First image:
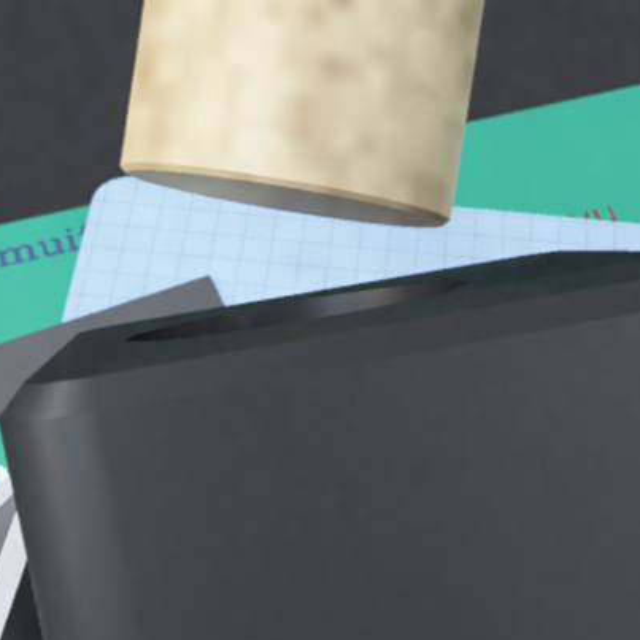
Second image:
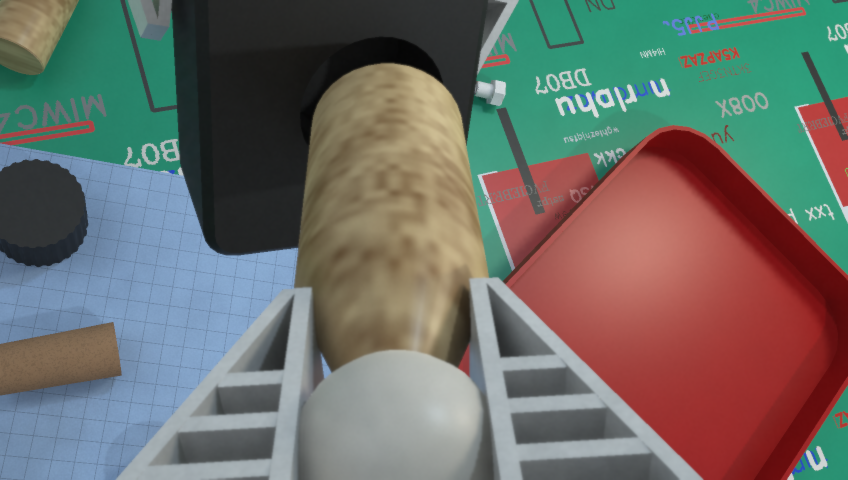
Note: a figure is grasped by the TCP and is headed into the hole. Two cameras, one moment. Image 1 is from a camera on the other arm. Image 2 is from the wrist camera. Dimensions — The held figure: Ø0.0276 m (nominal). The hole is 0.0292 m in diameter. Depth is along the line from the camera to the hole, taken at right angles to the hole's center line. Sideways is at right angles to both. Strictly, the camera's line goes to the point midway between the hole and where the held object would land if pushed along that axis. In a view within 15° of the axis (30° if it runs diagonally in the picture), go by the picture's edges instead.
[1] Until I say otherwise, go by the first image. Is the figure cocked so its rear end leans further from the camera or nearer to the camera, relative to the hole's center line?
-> Further

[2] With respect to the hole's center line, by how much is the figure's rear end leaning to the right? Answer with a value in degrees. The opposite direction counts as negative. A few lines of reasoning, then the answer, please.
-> Leading end at [287, 200]
10 mm back along its center line: [305, 82]
If it were straight, that would be at [266, 81]
The difference has a component of 38.0 px to the right
At about 12.01 px/mm, that's 38.0 / 12.01 = 3.2 mm
Its rear end leans asin(3.2 / 10) = 19° that way, so its leading end points to the left
So: 19

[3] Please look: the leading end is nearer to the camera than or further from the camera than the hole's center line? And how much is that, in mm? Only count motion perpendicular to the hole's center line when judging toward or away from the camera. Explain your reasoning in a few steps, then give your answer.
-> The first image: leading end at [287, 200], hole at [300, 309]
The second image: leading end at [387, 131], hole at [374, 109]
Let g be the gap along the axis, d the offset away from the first image's camera, and s the offset to the right in the first image
s ≈ 0.6 mm
In the first image it looks 9.2 mm out along the axis: 1.0 g + 0.06 d = 9.2
In the second image it looks -0.5 mm across the axis (right is positive): -0.66 d - 0.75 s = -0.5
Solving: g = 9.2 mm, d = 0.1 mm
So: 0.1 mm further

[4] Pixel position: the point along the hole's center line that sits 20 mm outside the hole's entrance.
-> [258, 72]

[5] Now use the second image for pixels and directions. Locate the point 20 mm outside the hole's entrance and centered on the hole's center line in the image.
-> [411, 159]

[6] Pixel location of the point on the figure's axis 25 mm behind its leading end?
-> [389, 207]

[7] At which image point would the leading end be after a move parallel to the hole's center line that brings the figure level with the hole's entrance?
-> [371, 109]

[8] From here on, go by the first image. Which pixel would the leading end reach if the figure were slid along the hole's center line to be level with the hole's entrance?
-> [306, 308]

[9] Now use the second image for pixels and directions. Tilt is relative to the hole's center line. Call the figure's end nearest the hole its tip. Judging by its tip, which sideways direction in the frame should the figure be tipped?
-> Left

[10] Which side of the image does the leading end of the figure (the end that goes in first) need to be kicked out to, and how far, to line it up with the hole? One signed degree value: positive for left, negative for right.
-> 16°
